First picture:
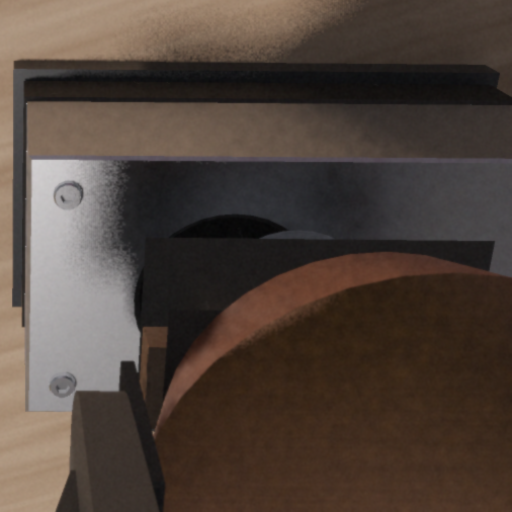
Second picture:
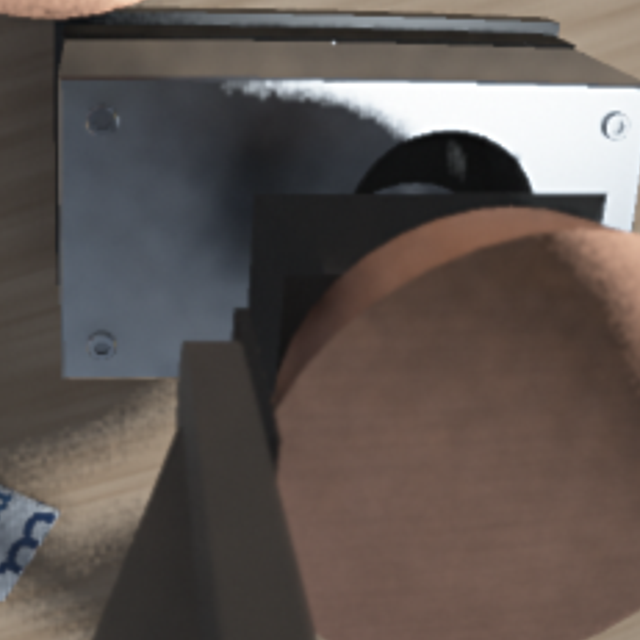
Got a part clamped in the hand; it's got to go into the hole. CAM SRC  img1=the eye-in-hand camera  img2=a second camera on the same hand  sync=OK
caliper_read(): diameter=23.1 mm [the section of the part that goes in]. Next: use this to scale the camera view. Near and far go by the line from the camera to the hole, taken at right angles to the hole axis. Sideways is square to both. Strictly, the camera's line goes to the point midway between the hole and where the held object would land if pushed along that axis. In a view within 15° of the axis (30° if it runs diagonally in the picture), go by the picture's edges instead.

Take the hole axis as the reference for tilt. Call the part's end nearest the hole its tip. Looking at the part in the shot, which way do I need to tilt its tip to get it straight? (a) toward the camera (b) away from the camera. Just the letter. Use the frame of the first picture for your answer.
a
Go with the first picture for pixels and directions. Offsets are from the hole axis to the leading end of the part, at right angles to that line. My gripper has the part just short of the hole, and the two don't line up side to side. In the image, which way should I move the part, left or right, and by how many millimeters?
Left, 7 mm
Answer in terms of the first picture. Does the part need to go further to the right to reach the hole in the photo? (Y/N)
N
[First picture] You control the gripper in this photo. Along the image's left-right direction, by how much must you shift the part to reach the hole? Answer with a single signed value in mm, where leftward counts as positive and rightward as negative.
+7 mm
